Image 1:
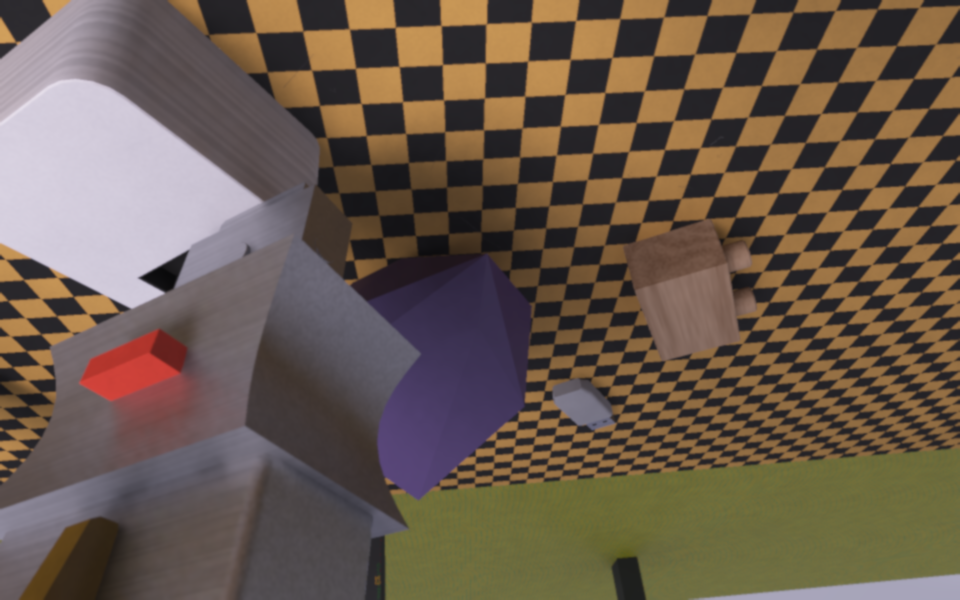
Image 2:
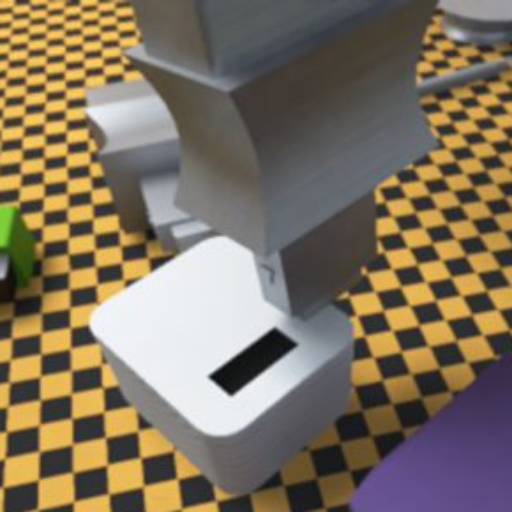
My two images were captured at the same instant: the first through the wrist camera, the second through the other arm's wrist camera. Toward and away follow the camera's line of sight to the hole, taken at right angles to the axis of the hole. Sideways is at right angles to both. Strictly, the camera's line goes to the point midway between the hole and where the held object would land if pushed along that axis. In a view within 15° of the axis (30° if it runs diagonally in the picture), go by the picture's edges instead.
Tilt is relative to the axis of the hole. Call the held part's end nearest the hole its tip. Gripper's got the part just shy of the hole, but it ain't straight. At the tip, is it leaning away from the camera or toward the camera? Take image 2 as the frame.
Toward
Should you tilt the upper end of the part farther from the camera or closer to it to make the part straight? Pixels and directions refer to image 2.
closer
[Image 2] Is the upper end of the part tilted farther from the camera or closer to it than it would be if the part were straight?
farther
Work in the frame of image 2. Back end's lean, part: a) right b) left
b
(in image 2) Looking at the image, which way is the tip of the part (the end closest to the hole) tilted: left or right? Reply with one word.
right
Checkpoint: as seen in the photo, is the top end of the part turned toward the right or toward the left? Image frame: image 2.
left
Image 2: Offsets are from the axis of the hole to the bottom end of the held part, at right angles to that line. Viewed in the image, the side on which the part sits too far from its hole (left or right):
Right
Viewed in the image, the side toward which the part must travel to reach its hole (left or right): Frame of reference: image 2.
Left
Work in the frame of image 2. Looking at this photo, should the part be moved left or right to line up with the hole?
It should be moved left.
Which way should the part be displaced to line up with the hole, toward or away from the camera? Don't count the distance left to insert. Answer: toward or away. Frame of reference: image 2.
toward
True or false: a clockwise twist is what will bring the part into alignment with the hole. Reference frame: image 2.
False
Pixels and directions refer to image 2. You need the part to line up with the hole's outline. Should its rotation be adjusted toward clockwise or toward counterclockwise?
It should be adjusted toward counterclockwise.
